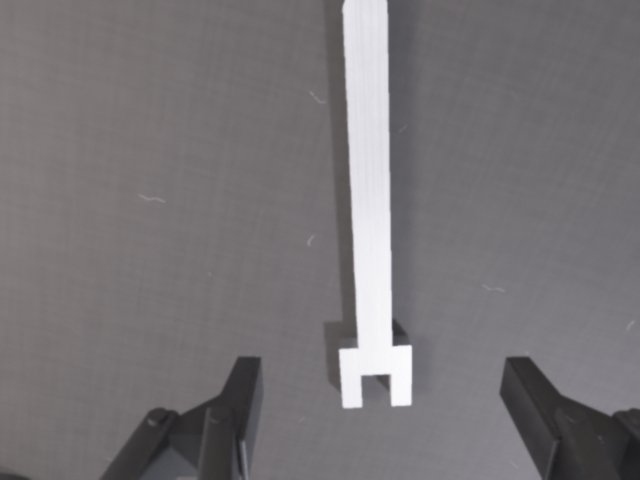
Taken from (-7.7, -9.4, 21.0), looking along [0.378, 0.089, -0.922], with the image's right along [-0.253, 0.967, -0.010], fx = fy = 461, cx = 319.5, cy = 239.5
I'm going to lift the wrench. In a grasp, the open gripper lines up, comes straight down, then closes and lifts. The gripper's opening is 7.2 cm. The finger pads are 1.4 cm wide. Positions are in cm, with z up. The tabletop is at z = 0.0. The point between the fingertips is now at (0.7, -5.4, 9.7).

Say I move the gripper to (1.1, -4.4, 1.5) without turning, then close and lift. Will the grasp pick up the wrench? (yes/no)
no

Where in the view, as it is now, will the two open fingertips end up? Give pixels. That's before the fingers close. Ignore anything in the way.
(302, 272) and (455, 272)

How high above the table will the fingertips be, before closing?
1.5 cm

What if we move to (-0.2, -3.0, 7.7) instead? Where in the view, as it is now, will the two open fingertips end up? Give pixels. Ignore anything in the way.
(344, 330) and (557, 330)

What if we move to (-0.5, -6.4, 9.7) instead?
(238, 335) and (487, 335)

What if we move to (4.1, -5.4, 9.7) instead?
(241, 455) and (460, 456)

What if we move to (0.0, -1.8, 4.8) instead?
(370, 299) and (550, 299)

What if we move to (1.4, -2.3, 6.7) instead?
(349, 354) and (542, 354)

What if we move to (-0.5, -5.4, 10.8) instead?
(266, 367) and (534, 367)

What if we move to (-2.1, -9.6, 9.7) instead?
(132, 260) and (399, 260)
